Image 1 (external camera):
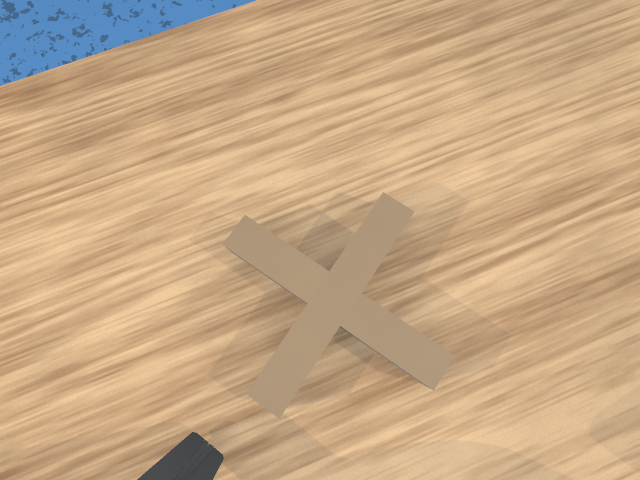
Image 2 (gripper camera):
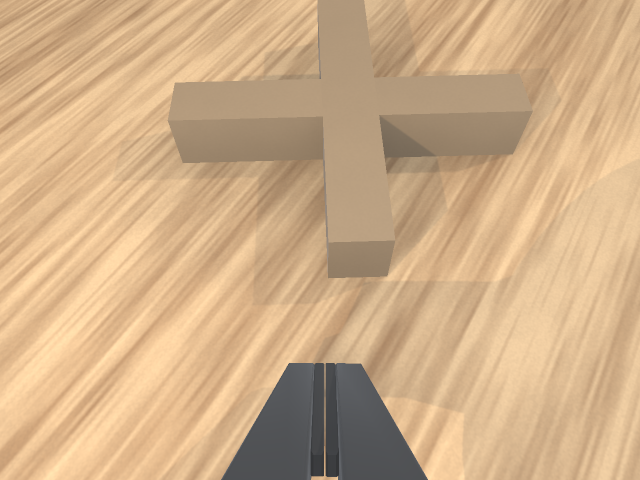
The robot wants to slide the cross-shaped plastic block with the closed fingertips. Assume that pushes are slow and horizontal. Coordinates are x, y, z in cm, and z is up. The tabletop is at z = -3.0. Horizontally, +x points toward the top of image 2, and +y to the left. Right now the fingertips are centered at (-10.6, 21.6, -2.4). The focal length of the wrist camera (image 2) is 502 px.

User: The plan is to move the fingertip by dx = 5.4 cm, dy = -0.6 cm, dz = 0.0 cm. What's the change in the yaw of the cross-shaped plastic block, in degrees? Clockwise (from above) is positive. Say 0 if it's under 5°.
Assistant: 0

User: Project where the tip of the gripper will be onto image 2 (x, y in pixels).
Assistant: (344, 193)

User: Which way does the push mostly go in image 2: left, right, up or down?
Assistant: up

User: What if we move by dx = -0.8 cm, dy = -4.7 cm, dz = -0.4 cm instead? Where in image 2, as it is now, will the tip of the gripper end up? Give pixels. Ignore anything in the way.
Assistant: (525, 408)

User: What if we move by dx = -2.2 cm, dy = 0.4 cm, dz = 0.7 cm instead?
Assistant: (305, 466)
